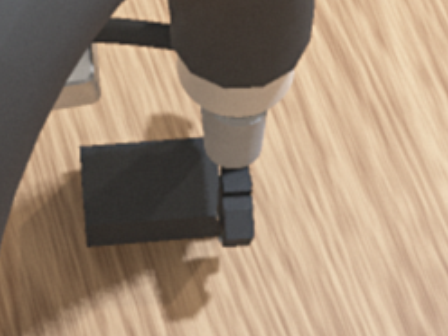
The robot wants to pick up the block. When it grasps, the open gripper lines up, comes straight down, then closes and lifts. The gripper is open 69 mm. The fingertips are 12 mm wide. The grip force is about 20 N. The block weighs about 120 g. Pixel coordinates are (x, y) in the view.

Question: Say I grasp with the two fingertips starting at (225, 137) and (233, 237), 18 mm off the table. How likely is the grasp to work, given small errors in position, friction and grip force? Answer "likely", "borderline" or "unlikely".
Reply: borderline
